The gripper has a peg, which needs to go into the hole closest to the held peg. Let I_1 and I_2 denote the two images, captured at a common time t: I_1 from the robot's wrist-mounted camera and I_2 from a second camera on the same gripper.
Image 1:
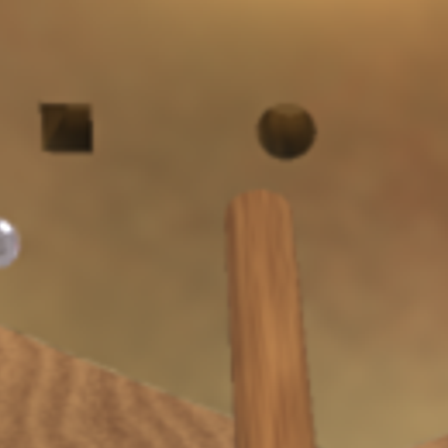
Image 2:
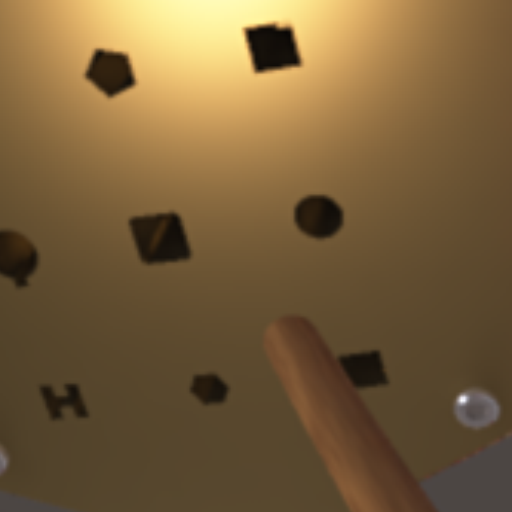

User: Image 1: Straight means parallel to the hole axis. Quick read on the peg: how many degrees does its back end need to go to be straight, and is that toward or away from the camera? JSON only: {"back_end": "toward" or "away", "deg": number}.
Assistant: {"back_end": "toward", "deg": 20}
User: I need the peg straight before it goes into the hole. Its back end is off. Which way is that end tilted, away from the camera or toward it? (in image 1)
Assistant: Away from the camera.
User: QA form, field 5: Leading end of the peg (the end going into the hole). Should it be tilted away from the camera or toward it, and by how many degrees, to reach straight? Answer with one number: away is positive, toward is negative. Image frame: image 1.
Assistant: 20°
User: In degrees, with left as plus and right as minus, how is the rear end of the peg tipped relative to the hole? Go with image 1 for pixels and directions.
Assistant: -6°
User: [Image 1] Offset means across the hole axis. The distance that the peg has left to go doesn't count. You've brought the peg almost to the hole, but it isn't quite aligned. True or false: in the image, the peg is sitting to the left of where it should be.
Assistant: True
